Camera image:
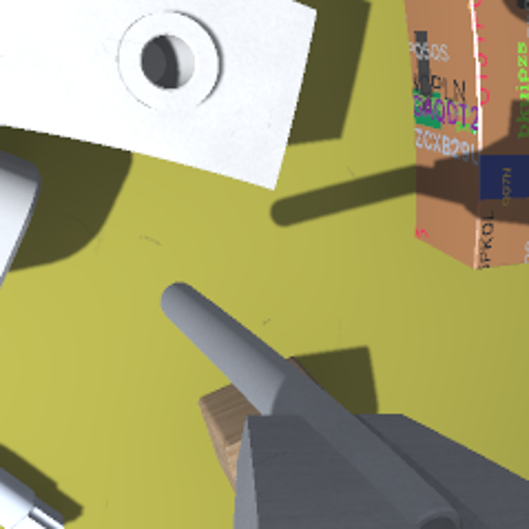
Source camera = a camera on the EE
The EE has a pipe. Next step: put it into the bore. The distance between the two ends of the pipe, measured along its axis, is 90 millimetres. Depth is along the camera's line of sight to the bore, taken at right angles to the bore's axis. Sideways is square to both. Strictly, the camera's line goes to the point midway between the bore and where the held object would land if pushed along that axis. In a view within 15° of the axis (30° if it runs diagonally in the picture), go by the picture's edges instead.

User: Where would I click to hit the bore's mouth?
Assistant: x=169, y=61
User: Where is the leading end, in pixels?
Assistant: x=179, y=301
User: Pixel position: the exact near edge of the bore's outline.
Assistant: x=145, y=47
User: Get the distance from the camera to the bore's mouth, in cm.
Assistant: 13.6 cm
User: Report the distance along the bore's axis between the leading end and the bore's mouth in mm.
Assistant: 3.6 mm
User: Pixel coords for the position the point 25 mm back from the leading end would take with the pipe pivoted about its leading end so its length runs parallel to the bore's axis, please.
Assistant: x=217, y=350
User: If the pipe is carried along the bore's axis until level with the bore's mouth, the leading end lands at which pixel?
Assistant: x=174, y=295
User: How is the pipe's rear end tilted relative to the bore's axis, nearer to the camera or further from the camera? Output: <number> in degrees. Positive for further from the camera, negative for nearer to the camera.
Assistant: -3
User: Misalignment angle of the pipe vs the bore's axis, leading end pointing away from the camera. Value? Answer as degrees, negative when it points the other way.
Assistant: 3
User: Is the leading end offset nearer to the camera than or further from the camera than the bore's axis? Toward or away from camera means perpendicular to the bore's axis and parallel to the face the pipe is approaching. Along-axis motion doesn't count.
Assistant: Further
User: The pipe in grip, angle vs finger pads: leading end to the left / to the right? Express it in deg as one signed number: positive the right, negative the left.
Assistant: -2
